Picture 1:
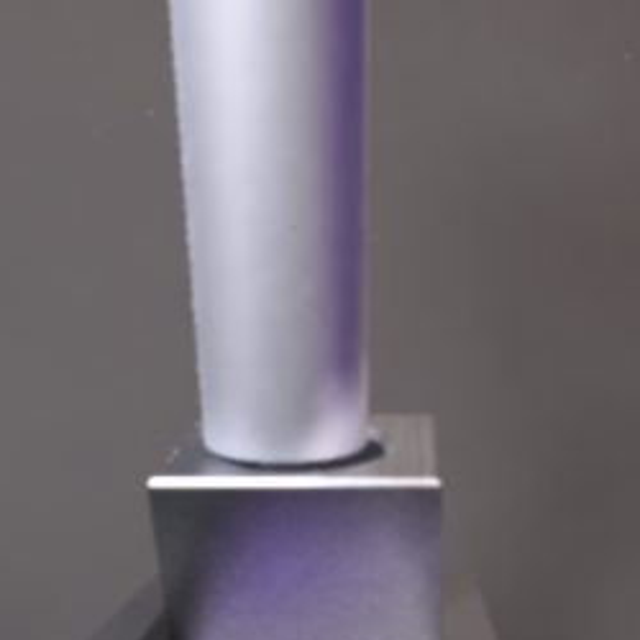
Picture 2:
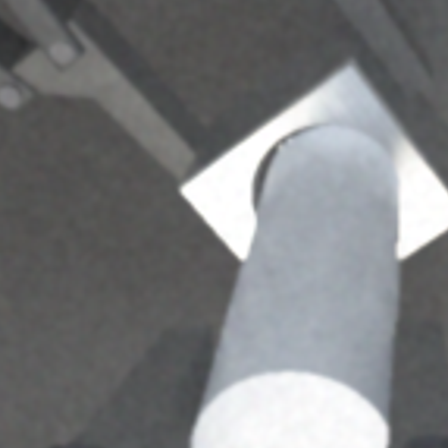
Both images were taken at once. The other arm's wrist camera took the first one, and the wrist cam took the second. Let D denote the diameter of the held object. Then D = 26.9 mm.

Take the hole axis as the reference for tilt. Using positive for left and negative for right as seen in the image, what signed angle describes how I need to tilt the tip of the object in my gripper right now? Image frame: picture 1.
-2°

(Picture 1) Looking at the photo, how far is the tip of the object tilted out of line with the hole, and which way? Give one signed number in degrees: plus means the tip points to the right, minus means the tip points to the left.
-2°

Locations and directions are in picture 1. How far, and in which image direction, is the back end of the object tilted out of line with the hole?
2° to the right

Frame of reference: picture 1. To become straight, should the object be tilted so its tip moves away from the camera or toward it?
It should be tilted so its tip moves away from the camera.

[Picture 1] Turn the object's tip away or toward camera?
away

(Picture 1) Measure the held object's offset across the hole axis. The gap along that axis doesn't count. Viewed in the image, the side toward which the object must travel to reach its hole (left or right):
Right

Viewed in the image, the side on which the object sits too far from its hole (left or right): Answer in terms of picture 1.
Left

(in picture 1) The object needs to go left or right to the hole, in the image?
Right
